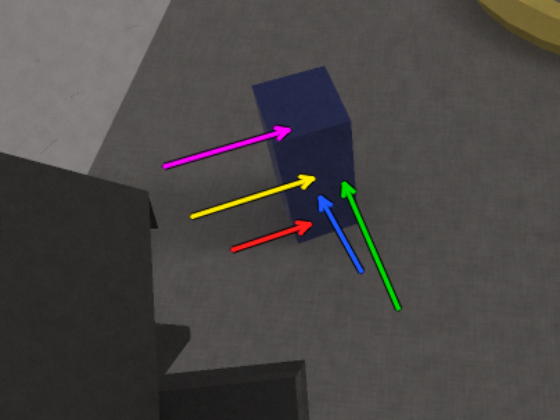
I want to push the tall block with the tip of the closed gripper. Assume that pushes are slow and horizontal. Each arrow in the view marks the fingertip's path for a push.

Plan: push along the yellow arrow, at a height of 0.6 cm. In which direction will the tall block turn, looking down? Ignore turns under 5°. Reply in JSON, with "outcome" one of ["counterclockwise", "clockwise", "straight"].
{"outcome": "clockwise"}
